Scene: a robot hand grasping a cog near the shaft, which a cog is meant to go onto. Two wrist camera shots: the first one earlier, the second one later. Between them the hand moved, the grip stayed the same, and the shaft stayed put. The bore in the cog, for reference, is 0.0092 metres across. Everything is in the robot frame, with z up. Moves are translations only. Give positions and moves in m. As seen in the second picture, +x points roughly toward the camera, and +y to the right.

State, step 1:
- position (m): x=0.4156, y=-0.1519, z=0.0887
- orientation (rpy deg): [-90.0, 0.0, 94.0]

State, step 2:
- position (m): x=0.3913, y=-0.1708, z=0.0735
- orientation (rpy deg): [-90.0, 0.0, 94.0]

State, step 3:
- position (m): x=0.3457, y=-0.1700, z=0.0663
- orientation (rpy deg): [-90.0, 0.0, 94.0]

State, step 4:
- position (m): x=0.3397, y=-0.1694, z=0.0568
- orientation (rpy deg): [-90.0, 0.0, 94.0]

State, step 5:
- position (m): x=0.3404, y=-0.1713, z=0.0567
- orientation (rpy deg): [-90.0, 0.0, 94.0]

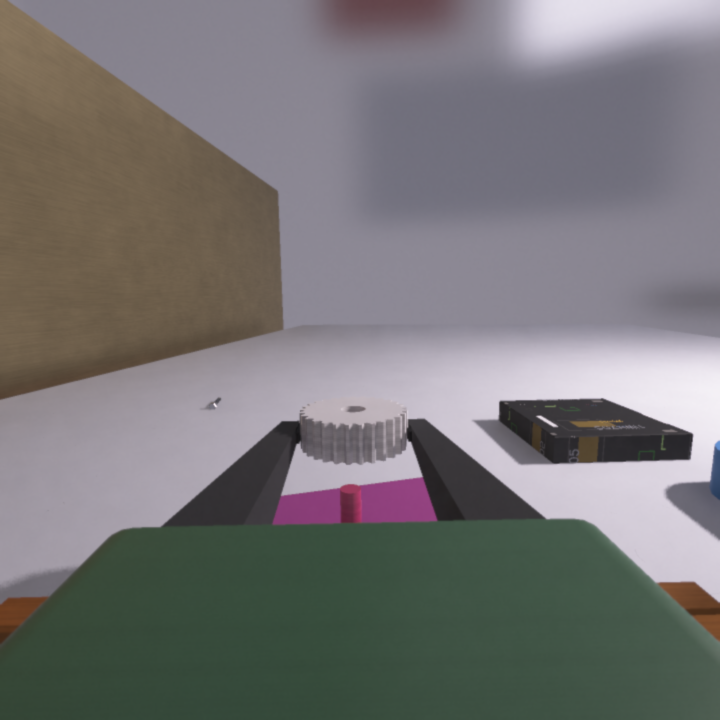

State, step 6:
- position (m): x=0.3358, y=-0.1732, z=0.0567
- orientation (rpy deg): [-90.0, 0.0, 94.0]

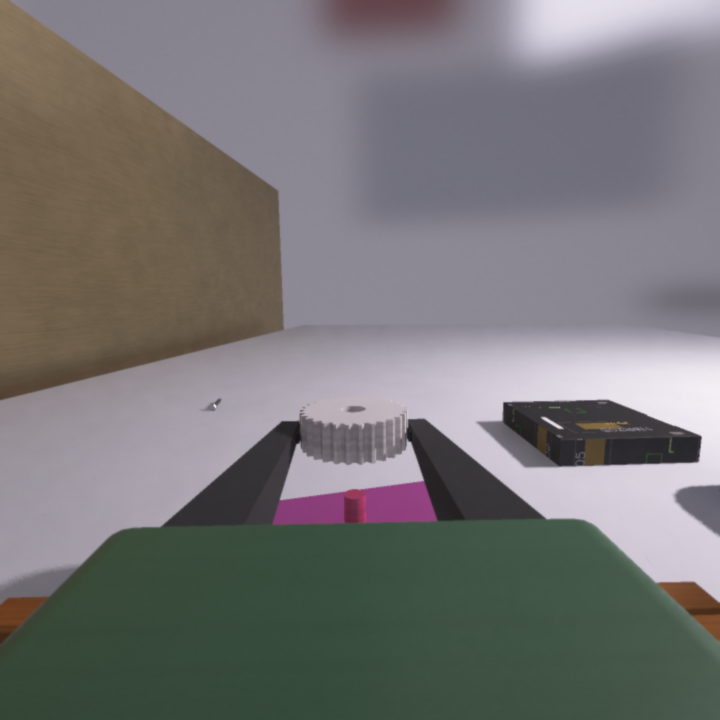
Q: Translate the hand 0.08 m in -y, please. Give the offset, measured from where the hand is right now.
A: x=0.0000, y=-0.0800, z=0.0000
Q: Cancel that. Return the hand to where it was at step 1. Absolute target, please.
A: x=0.4156, y=-0.1519, z=0.0887
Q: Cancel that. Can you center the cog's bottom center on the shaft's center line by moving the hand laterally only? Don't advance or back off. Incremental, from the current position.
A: x=0.0000, y=0.0000, z=0.0000
